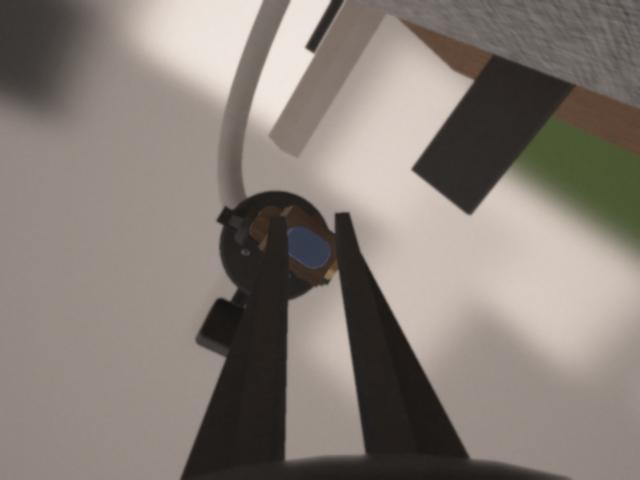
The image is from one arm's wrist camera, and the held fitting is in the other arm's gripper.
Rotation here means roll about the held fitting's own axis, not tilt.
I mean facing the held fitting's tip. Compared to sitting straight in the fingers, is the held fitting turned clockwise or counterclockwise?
Clockwise
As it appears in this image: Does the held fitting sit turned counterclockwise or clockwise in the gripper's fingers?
Clockwise
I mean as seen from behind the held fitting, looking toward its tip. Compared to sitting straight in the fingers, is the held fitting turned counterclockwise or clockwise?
Counterclockwise
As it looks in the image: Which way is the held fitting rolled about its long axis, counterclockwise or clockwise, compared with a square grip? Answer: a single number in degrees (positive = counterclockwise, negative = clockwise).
-4
